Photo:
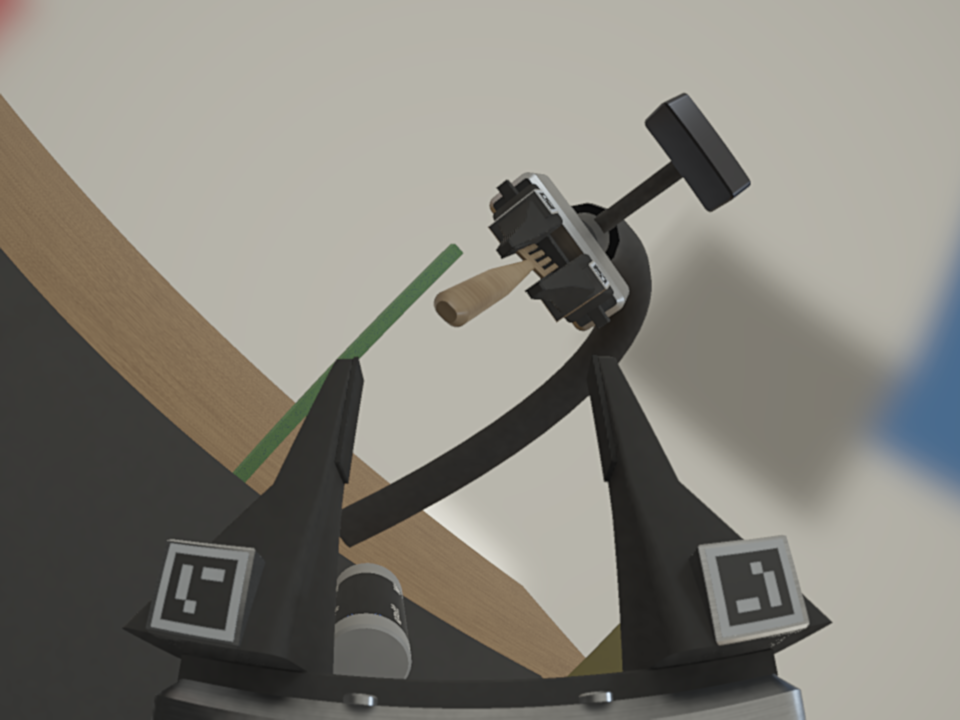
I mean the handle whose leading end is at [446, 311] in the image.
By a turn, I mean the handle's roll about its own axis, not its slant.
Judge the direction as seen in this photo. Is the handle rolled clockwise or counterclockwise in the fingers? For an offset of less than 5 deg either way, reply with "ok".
counterclockwise
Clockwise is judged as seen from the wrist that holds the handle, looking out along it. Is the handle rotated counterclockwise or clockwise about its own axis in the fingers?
clockwise
